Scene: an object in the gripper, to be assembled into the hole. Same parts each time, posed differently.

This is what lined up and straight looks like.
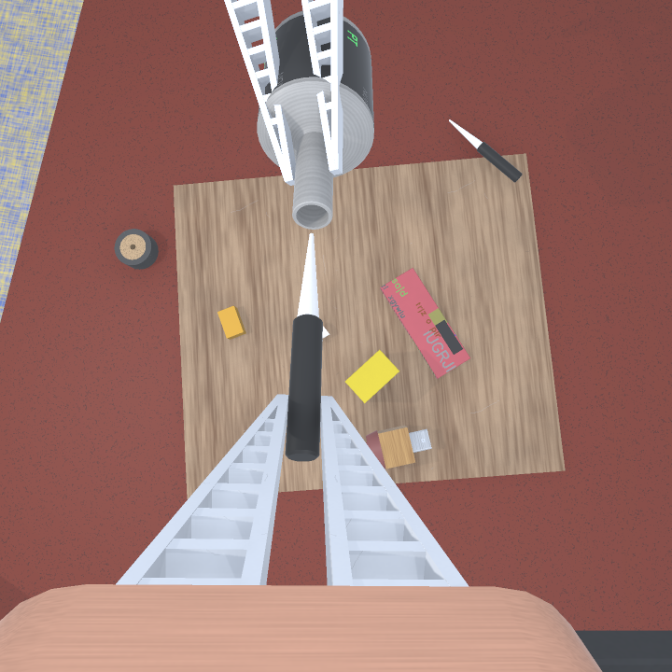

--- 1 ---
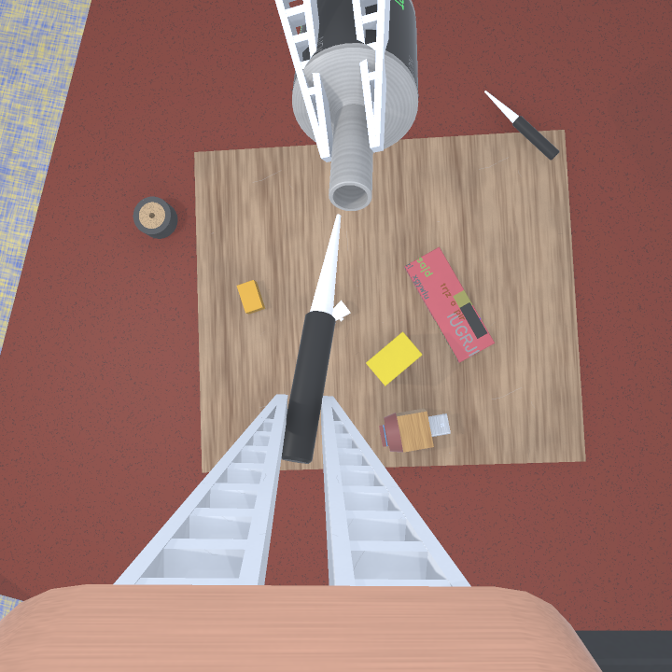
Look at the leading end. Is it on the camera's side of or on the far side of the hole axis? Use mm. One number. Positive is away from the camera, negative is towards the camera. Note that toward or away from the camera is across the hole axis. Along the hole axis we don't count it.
0.3
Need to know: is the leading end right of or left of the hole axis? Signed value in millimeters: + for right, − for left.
-4.4
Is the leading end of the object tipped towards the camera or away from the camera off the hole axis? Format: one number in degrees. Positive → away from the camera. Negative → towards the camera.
-8
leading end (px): (338, 215)
